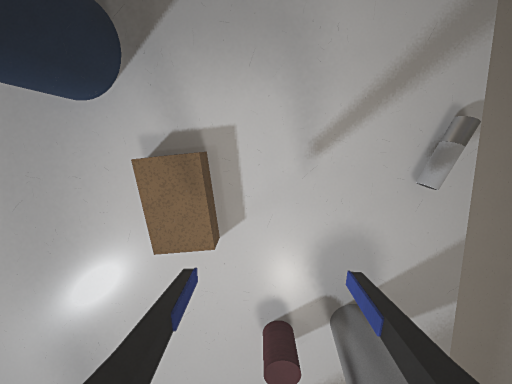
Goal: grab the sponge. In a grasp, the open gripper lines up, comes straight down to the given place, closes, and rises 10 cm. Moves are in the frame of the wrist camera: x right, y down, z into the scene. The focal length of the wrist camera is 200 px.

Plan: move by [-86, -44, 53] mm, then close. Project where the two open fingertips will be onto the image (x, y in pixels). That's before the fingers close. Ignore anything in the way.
[121, 203] and [227, 204]

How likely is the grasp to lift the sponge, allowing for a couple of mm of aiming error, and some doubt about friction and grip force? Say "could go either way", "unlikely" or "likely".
likely

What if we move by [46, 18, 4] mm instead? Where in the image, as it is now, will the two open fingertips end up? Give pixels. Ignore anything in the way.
[266, 298] and [411, 301]

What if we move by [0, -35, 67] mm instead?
[217, 211] and [315, 212]

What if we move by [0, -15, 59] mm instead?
[215, 233] and [318, 235]

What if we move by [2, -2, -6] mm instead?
[197, 274] and [352, 278]

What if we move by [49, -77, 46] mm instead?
[267, 167] and [377, 168]

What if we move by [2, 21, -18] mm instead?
[192, 323] and [364, 327]

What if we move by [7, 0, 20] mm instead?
[215, 263] and [343, 266]

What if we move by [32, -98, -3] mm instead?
[245, 124] and [397, 126]
